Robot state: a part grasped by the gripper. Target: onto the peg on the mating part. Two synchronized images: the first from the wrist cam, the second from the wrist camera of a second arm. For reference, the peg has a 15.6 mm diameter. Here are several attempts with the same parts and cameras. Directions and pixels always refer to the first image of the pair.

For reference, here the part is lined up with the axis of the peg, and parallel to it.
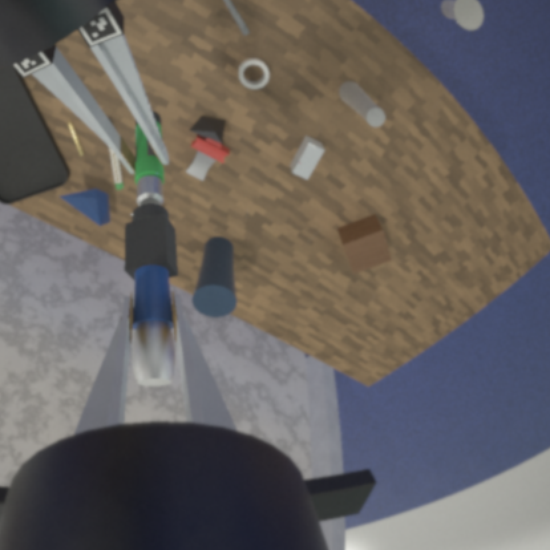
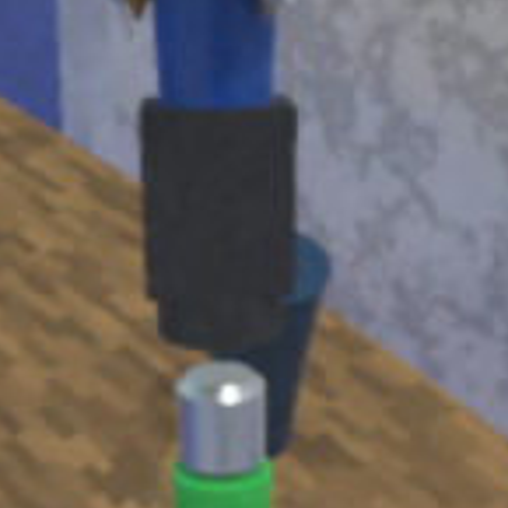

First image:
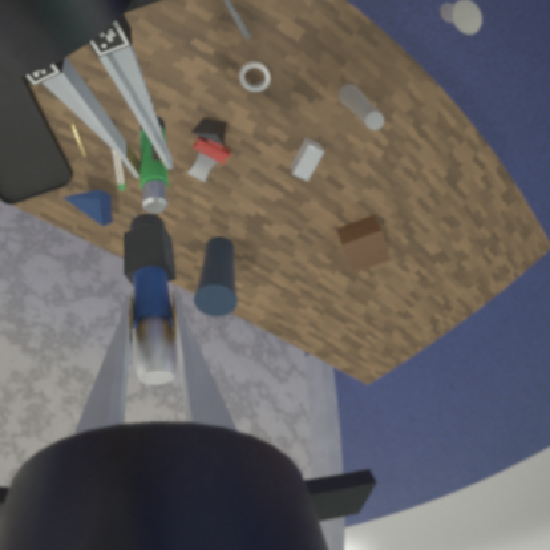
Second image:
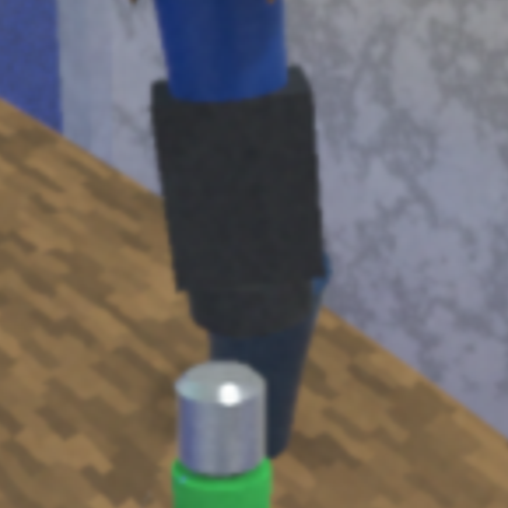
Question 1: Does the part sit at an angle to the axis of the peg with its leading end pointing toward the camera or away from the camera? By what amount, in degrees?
Away, 10 deg
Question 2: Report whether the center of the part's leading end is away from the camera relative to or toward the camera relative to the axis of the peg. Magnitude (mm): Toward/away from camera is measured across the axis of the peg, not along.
Away, 2.4 mm

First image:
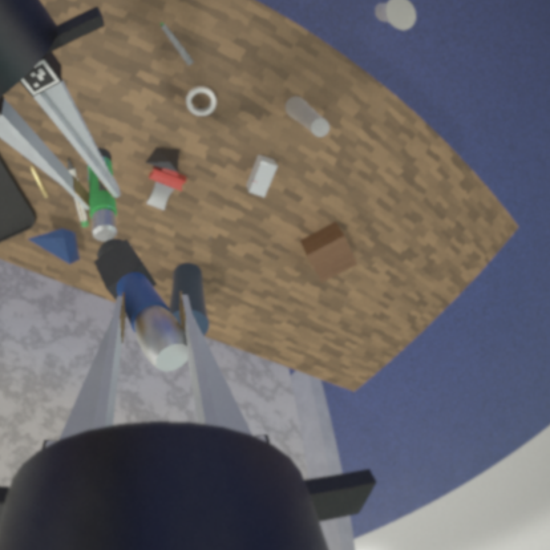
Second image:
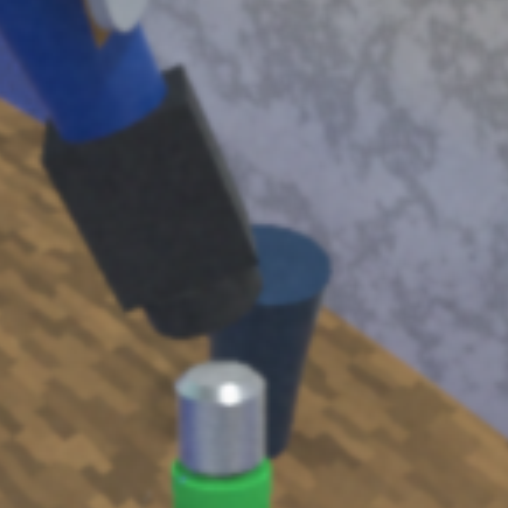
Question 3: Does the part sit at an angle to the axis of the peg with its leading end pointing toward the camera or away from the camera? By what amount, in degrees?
Away, 23 deg
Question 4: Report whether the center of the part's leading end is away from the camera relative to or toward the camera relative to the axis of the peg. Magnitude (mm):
Away, 4.1 mm
